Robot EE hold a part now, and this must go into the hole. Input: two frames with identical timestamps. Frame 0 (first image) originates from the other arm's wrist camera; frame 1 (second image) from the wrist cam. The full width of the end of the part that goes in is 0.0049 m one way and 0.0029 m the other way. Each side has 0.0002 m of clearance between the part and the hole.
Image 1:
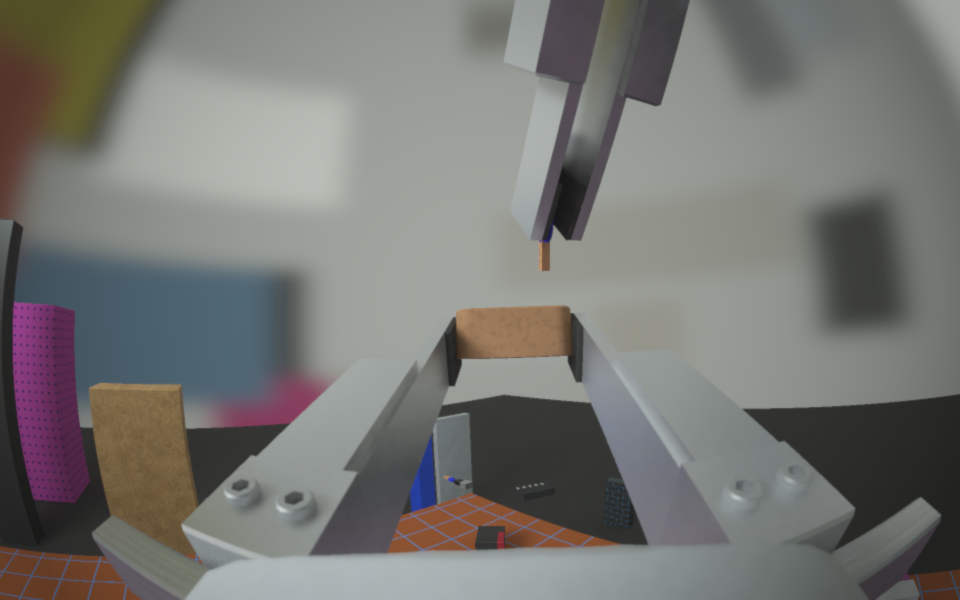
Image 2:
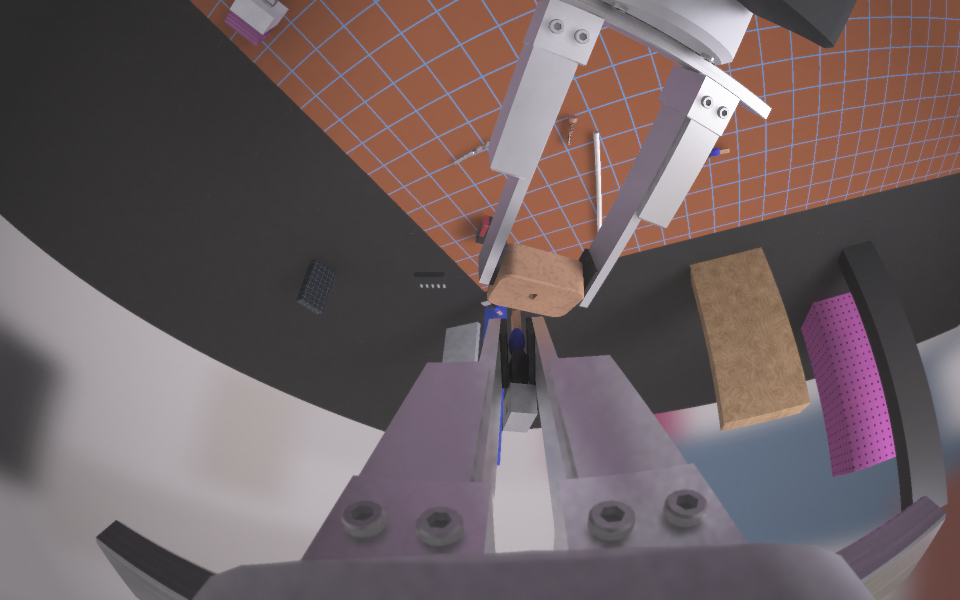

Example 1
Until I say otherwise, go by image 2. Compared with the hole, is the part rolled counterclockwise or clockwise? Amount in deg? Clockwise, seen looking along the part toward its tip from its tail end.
Unclear from this view: somewhere between 12 degrees clockwise and 25 degrees counterclockwise. I'd look again from closer, or from another side.

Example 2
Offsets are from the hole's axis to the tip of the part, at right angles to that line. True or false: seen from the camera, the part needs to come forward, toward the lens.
False

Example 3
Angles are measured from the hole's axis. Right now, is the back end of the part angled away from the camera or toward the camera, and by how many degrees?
Toward the camera, 19 degrees

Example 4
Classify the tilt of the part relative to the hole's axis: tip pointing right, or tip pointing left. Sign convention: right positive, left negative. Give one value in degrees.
-5
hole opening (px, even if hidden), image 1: (519, 311)
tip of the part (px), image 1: (544, 270)
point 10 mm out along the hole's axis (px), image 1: (517, 283)
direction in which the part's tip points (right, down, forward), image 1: [0.01, 0.99, 0.16]
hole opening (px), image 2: (532, 296)
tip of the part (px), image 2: (515, 313)
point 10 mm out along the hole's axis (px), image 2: (531, 317)
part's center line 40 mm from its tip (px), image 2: (518, 403)
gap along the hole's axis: 12.7 mm
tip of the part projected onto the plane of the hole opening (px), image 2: (516, 285)
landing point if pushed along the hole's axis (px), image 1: (546, 307)

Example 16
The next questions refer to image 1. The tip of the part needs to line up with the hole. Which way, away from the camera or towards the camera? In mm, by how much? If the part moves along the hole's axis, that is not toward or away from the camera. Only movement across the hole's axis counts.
away, 5.2 mm

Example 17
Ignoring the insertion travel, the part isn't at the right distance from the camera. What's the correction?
Move it farther from the camera.
